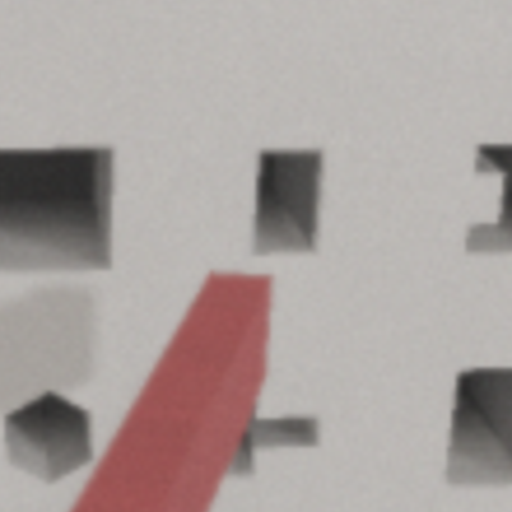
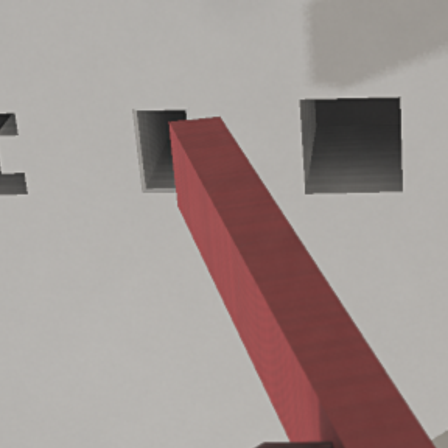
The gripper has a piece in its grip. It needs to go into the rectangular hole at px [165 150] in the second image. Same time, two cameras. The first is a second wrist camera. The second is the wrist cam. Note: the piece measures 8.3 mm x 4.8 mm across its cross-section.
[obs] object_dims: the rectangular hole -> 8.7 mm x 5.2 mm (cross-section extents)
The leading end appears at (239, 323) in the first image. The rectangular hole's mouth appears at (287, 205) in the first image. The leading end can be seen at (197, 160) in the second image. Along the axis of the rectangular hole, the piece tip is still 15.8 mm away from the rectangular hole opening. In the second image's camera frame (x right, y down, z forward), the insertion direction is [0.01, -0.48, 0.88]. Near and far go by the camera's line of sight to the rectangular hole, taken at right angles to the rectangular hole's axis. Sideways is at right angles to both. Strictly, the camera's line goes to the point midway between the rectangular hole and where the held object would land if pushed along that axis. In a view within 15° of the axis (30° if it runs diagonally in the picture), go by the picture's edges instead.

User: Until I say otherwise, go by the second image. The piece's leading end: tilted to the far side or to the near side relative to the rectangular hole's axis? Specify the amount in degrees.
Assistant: 8° to the far side
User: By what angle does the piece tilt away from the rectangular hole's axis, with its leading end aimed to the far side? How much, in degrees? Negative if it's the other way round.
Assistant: 8
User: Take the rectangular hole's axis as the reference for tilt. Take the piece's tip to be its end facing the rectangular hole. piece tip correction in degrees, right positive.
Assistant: 15
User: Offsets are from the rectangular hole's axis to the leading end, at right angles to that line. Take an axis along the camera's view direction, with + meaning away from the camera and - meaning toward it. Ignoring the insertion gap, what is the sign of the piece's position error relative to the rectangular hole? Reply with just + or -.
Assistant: -
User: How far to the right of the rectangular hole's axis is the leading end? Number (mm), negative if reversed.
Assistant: 3.3
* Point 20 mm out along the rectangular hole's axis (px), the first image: (332, 280)
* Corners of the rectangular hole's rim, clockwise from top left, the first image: (259, 153), (322, 151), (314, 255), (253, 256)
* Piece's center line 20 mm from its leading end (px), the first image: (189, 424)
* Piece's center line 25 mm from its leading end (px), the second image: (253, 260)
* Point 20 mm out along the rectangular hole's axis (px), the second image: (133, 224)
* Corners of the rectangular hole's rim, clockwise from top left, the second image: (135, 111), (185, 110), (193, 188), (145, 190)
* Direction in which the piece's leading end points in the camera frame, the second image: [-0.29, -0.44, 0.85]
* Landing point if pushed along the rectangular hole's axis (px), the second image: (217, 107)
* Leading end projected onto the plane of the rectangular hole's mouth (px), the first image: (213, 260)
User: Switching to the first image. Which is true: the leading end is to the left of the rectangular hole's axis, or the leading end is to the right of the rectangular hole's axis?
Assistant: Left
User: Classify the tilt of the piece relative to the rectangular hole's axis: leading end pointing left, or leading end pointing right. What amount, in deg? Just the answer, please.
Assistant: 16° right
